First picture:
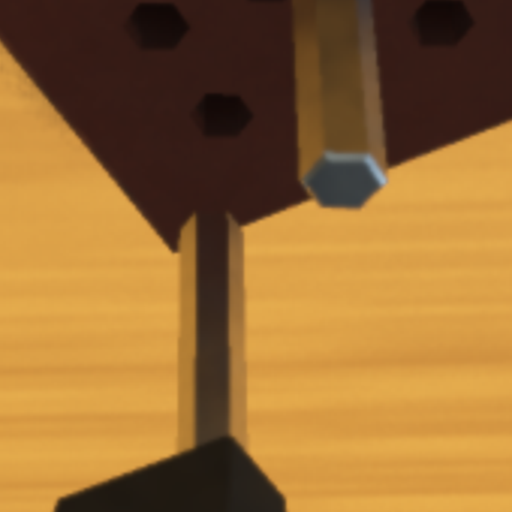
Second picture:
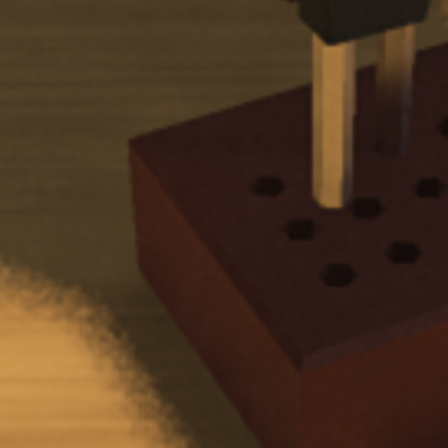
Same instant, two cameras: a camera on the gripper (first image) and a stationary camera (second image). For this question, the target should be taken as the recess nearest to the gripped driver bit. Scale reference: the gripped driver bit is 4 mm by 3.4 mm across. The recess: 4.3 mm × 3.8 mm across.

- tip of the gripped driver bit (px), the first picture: [211, 228]
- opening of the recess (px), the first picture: [221, 115]
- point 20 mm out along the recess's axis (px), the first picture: [220, 339]
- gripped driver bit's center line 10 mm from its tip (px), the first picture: [212, 348]
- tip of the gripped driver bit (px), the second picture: [332, 198]
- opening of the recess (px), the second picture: [337, 274]
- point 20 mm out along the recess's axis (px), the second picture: [338, 121]
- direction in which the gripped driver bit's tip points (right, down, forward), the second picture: [0.00, 0.71, 0.71]
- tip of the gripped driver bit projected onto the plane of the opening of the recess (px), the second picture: [331, 276]
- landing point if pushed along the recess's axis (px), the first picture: [212, 118]
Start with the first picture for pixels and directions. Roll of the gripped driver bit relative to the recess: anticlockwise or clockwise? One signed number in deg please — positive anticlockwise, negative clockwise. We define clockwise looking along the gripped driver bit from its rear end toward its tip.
0
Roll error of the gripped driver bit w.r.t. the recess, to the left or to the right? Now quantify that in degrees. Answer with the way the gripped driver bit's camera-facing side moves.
0°
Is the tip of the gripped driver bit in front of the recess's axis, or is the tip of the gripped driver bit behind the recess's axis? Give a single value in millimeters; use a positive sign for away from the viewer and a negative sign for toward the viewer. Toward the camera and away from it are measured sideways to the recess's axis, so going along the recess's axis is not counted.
0.2
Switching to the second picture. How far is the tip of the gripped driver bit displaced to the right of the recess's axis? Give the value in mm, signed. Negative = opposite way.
-0.6
